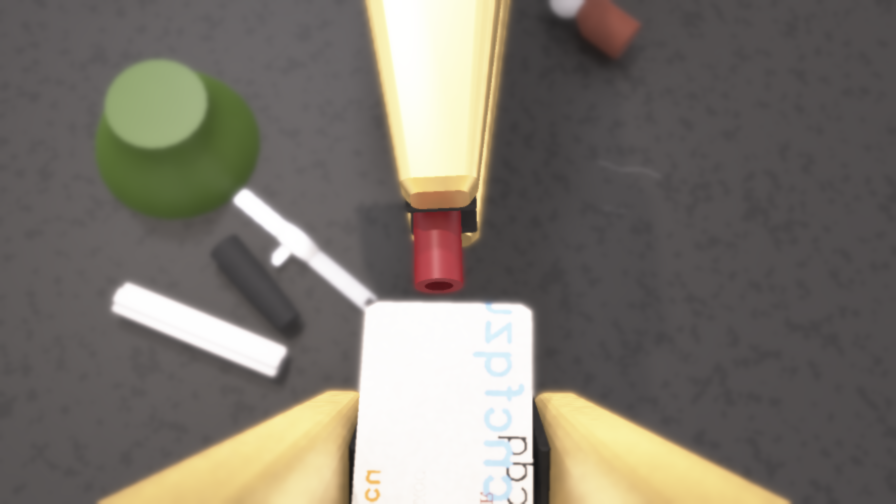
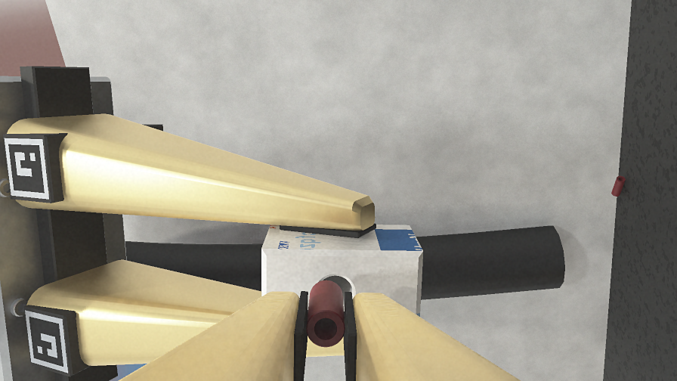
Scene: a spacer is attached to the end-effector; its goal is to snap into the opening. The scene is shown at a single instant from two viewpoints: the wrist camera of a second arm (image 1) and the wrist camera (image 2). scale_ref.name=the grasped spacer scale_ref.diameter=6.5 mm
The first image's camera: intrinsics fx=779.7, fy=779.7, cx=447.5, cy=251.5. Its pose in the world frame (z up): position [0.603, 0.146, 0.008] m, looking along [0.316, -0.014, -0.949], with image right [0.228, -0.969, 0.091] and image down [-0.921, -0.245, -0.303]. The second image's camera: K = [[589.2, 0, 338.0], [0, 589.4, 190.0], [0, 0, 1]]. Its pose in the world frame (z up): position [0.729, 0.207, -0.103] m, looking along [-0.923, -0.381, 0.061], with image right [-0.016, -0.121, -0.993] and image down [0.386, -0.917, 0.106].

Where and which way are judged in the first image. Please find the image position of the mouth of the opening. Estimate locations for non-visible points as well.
[451, 335]
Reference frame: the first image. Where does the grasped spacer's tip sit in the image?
[438, 286]
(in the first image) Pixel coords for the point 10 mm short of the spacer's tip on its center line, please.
[437, 216]
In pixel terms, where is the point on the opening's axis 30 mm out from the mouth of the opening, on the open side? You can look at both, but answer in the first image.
[458, 135]
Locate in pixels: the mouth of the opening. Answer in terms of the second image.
[335, 293]
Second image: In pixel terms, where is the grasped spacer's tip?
[326, 296]
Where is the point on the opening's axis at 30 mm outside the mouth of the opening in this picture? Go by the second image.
[337, 363]
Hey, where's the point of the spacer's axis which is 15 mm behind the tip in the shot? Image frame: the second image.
[325, 323]
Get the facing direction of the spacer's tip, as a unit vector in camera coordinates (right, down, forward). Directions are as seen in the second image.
[-0.02, -0.13, 0.99]
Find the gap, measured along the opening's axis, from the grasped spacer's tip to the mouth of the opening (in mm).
6.3 mm
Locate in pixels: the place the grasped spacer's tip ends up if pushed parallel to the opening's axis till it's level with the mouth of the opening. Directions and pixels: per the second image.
[326, 285]
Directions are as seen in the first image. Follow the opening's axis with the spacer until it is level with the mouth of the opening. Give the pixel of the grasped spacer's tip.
[437, 331]
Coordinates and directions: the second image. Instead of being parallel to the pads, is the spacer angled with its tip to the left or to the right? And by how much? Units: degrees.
0.0 degrees
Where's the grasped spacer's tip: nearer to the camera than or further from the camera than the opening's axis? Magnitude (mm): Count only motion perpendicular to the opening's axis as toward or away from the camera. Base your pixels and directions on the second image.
nearer, 1.9 mm
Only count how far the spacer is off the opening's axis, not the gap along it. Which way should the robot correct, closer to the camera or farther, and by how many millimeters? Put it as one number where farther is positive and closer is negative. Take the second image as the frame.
+1.9 mm
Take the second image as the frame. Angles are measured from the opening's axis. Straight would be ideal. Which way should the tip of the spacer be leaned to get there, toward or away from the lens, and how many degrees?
Toward the lens, 3.5°
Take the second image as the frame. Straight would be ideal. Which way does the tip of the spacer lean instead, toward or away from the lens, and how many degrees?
Away from the lens, 3.5°
